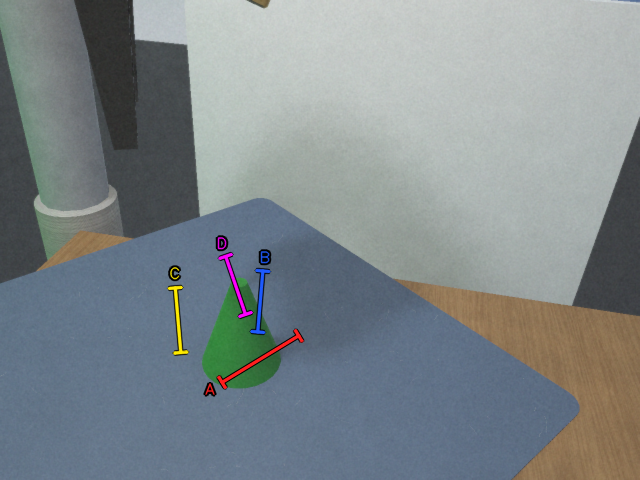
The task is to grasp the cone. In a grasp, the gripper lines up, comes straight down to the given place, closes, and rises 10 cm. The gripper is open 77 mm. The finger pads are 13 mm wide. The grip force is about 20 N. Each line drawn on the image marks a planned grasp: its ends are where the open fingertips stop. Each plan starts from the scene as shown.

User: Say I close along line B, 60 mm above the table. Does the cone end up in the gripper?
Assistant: No

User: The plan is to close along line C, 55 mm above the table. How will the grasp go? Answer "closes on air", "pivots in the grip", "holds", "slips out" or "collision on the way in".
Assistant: closes on air
